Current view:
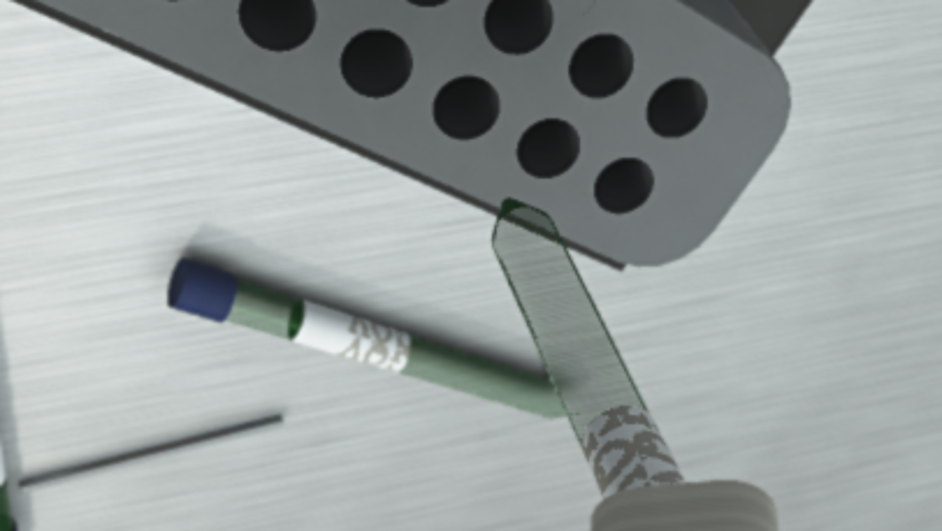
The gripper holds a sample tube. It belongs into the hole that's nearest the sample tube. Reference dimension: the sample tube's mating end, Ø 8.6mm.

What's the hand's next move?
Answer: It's lined up and straight, so guide it straight in.
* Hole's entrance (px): [466, 108]
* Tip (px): [508, 204]
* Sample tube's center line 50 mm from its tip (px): [623, 447]
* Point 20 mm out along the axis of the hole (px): [501, 181]
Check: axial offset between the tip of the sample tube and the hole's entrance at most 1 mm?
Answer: No
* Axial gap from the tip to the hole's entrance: 25.2 mm
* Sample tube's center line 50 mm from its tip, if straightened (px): [622, 448]
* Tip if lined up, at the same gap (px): [510, 202]
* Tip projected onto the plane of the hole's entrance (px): [464, 110]
